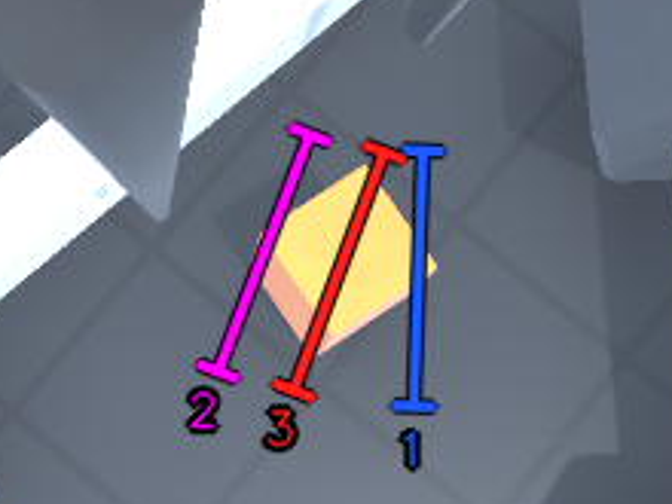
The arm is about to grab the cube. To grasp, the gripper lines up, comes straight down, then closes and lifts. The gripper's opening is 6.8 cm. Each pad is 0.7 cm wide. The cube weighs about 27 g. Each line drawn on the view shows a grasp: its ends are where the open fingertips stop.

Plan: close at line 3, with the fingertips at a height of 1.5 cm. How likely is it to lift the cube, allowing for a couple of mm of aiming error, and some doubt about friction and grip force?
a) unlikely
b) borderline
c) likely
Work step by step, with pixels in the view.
Open fingertips: (293, 390) and (384, 152)
Way in: clear.
The fingers overlap it by 1.6 cm from their tips.
Width at the pads: 4.2 cm
Once gripped, the pads press on it about 10° from head-on.
Weight: about 27 g
Center of mass: (337, 267), 0.1 cm horizontally from the middle of where it's gripped
The pads can hold that.
Answer: c
